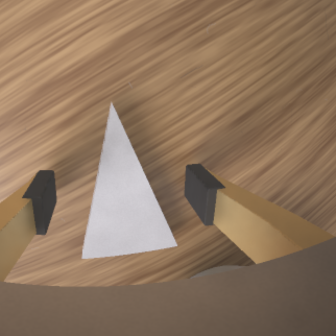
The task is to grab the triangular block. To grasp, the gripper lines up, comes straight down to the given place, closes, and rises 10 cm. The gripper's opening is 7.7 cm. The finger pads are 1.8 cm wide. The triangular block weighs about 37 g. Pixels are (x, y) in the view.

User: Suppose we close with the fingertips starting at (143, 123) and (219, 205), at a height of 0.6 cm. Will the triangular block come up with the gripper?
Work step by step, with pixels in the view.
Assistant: Way in: a finger hits the triangular block at (121, 124).
Answer: No
